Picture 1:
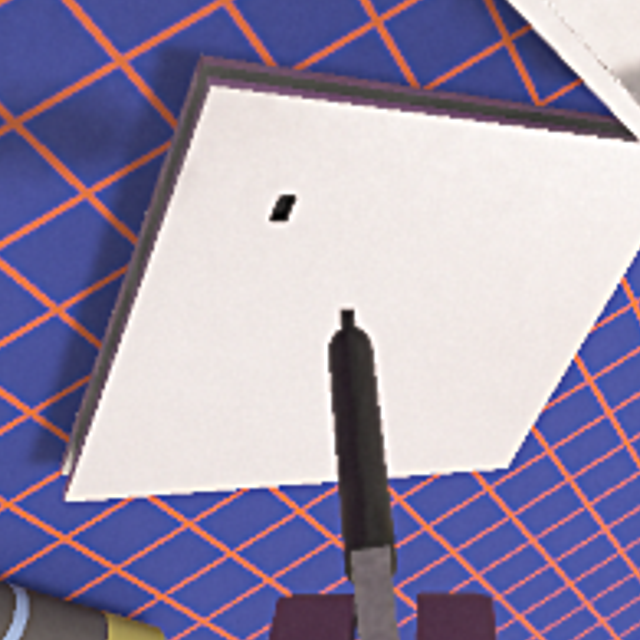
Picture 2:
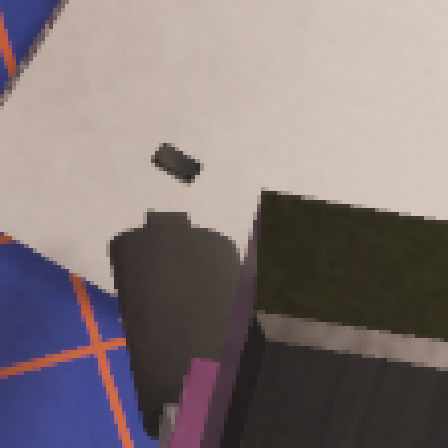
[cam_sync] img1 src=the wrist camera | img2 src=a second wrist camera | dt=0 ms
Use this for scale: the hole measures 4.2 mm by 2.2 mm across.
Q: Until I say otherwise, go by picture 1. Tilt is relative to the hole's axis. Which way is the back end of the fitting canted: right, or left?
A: It's canted left.
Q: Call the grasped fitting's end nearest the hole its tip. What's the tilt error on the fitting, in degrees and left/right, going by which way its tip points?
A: 13° right
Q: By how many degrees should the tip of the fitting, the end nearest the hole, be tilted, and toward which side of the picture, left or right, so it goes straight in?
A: 13° to the left
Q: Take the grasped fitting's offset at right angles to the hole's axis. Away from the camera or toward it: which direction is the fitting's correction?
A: Away from the camera.
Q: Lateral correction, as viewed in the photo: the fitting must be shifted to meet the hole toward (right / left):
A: Left
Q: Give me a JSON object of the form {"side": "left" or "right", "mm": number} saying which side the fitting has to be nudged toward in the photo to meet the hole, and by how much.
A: {"side": "left", "mm": 2}
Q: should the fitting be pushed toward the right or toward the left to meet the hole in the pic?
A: toward the left
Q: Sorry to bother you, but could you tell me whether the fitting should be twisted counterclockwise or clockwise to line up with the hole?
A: Clockwise
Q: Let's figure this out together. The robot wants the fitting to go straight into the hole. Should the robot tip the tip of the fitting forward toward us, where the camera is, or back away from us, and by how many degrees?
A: Back away from us, 5 degrees.
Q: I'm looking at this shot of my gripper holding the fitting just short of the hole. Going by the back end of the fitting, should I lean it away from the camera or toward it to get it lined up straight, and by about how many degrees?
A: Toward the camera, 5°
